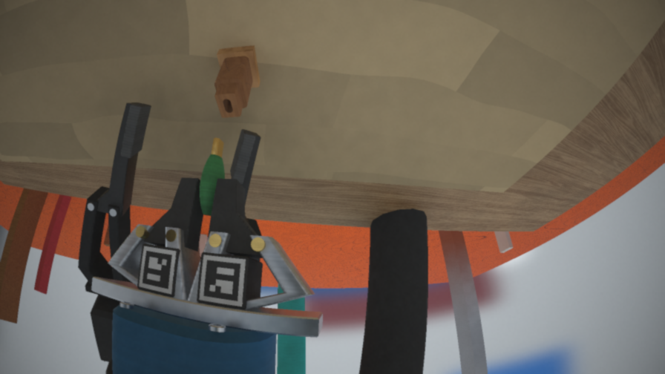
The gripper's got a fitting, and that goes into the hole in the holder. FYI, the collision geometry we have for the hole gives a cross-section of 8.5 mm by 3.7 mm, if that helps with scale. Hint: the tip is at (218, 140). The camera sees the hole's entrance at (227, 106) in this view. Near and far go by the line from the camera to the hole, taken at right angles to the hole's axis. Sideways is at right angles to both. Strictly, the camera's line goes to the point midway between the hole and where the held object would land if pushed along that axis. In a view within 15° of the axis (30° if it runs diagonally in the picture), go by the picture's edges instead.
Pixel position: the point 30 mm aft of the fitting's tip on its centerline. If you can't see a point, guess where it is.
(209, 215)
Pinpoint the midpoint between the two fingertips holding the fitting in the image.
(212, 183)
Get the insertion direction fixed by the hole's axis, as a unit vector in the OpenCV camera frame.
[-0.06, -0.85, 0.52]
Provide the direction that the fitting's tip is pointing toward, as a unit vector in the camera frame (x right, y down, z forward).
[0.05, -0.98, 0.18]
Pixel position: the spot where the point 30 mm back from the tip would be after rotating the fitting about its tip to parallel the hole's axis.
(205, 207)
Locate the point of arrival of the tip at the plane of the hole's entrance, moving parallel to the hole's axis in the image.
(227, 106)
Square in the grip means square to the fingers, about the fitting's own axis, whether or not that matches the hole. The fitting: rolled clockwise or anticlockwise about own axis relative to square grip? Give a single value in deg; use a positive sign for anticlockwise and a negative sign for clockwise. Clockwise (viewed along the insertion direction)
-3
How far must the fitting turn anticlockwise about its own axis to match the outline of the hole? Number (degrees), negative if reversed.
-1
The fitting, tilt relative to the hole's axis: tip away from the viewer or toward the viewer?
Toward
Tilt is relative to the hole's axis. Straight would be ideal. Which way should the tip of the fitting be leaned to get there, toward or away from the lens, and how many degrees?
Away from the lens, 21°
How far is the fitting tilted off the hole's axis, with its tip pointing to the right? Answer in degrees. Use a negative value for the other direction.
-4
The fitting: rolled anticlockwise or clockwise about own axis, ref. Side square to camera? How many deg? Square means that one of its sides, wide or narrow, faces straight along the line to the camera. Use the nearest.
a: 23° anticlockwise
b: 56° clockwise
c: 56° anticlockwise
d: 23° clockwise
a
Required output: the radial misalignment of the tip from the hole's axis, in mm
0.0 mm
